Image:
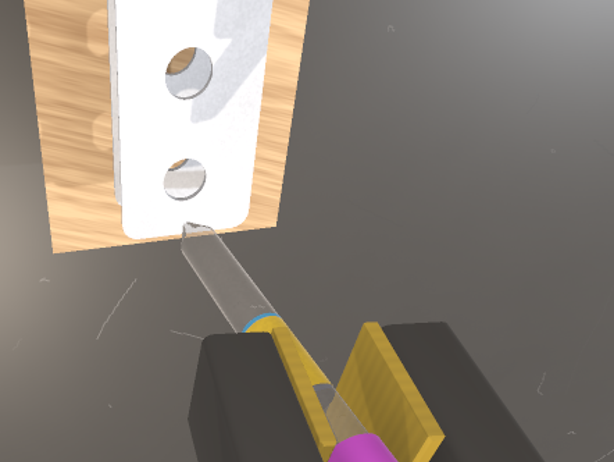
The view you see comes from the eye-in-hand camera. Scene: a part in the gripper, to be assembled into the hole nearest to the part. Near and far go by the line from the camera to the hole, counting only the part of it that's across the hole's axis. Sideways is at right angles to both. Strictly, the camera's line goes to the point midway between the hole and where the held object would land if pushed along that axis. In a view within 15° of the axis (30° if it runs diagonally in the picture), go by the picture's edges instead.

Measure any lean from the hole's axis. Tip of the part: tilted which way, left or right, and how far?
8° to the left
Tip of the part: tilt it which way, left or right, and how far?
8° to the right
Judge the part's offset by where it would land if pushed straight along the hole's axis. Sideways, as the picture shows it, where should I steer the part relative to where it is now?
Further right
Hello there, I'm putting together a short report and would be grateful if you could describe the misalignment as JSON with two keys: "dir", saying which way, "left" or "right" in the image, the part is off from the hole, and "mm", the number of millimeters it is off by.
{"dir": "left", "mm": 3.6}
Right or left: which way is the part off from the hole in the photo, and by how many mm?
Left, 3.6 mm
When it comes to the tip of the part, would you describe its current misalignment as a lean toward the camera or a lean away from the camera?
Toward
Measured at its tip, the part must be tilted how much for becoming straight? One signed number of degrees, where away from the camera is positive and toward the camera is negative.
+8°
